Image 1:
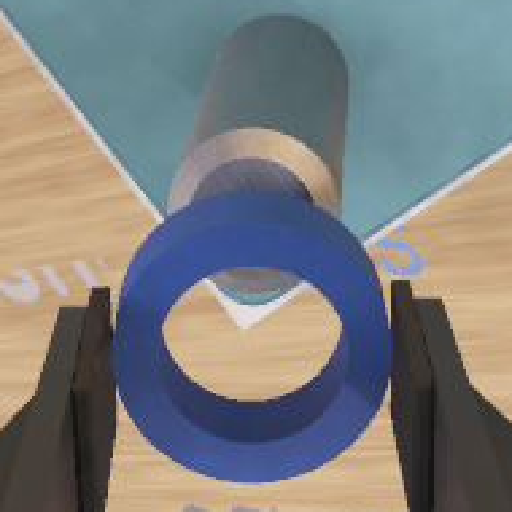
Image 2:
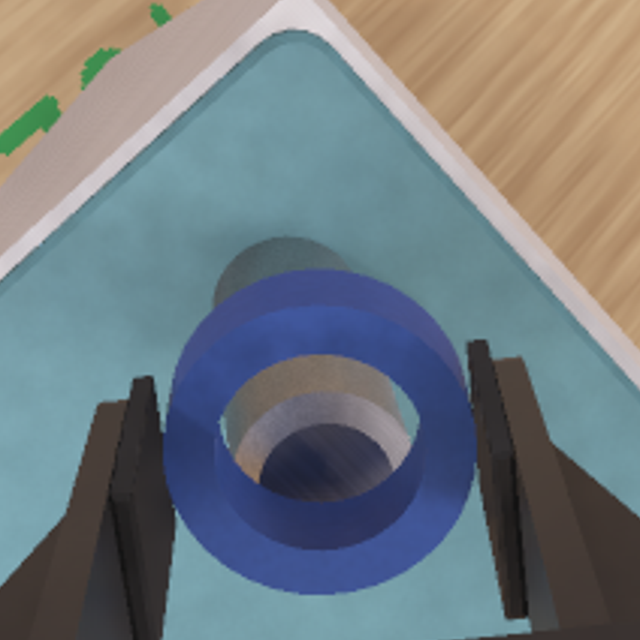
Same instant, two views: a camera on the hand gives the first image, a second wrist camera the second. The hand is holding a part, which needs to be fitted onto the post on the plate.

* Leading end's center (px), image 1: (251, 317)
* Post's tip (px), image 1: (252, 219)
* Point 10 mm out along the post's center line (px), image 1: (244, 259)
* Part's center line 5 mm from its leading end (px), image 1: (252, 339)
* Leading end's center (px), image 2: (319, 410)
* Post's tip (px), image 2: (326, 487)
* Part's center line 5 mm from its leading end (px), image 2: (319, 435)
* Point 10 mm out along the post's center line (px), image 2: (338, 539)
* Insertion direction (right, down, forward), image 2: [-0.11, -0.39, 0.91]
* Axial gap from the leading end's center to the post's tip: 0.0030 m
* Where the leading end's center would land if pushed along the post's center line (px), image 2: (316, 396)
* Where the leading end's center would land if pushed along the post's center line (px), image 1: (254, 304)
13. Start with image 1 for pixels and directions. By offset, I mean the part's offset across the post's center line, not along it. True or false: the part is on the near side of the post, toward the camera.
False
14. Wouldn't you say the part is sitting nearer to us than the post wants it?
No
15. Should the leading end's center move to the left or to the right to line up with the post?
Left
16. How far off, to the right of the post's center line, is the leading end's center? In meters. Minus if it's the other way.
0.0014
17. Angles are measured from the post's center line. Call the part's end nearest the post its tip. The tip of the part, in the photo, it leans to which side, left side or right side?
left
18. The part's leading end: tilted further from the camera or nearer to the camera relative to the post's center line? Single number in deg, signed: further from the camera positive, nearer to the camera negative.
1.1
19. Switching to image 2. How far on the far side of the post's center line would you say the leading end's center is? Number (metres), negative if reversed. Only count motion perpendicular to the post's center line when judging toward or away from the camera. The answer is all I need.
-0.0075
